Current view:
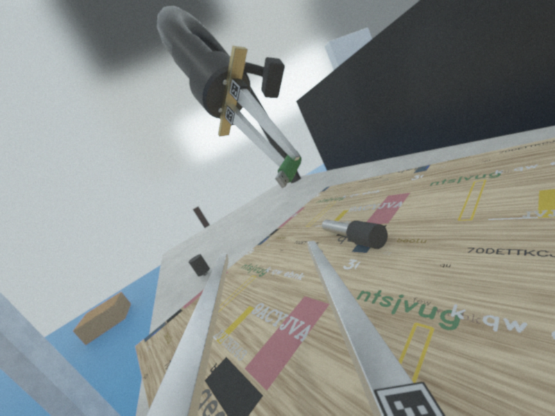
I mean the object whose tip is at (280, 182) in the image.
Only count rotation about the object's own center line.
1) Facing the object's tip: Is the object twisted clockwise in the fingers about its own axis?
Yes

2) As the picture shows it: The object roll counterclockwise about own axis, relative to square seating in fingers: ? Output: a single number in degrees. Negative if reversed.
-32

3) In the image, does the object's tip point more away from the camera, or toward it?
Toward
